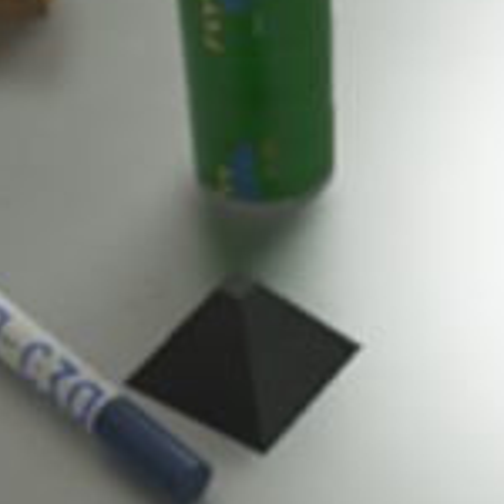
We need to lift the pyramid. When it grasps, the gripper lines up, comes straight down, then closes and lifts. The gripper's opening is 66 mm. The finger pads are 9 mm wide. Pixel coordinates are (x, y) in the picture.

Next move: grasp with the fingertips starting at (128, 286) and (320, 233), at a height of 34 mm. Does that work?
No.
